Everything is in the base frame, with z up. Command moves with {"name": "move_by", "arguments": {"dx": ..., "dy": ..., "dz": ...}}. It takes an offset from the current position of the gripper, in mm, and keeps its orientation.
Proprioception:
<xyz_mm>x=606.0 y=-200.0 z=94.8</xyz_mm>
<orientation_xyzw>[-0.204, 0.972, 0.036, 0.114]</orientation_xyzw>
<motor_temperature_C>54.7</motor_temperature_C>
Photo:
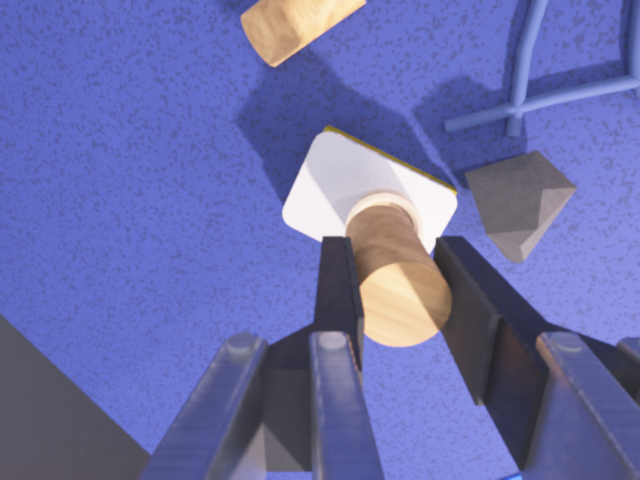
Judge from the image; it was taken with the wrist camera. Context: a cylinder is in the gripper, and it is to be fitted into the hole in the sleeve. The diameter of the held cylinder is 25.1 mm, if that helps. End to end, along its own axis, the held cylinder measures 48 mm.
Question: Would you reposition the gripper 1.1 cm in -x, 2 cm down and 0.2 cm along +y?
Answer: {"name": "move_by", "arguments": {"dx": -11.0, "dy": 2.0, "dz": -20.0}}
